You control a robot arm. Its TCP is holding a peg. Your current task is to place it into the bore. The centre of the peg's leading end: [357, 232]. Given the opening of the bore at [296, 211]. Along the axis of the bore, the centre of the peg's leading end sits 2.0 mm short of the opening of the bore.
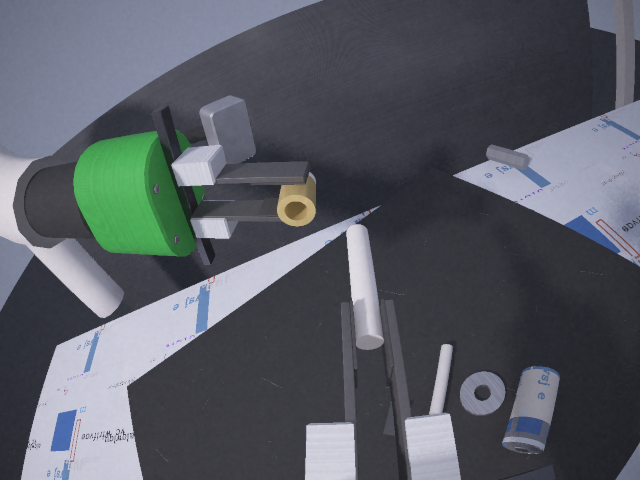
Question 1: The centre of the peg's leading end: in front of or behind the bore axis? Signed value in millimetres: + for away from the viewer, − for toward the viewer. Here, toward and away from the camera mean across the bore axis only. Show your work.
Tip at [357, 232], bore at [296, 211]
Gap along the axis ≈ 2.0 mm
Pushed straight in, it lands at [356, 230]
Its miss has a component of 20.5 px away from the viewer
Scale that way ≈ 1.62 px/mm
Offset = 20.5 / 1.62 = 12.7 mm
Answer: 12.7
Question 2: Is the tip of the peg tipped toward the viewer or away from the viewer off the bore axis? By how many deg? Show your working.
If it were straight, the peg would be seen about 39° from end-on
It's seen about 39° from end-on
Its tail end leans 39 - 39 = 0°
Answer: 0°
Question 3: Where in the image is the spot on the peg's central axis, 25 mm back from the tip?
[361, 268]
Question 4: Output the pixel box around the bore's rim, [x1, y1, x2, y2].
[284, 201, 307, 220]
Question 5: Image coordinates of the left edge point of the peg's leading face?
[346, 232]
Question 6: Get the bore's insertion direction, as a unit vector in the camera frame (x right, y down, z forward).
[0.01, -0.66, 0.75]
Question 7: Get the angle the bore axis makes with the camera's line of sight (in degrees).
36
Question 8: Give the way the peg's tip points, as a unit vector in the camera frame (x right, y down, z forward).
[0.01, -0.66, 0.75]
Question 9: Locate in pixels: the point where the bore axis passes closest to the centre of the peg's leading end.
[295, 213]
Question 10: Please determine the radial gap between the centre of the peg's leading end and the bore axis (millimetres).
32.2
